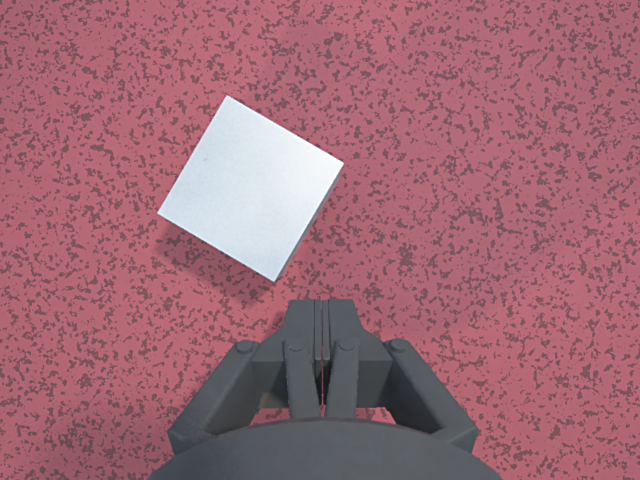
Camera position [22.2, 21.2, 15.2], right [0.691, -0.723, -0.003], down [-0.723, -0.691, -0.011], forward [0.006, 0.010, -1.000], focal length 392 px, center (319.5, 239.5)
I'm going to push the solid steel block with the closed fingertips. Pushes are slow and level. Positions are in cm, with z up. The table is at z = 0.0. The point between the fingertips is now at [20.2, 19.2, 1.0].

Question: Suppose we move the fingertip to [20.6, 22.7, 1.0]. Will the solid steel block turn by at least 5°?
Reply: Yes
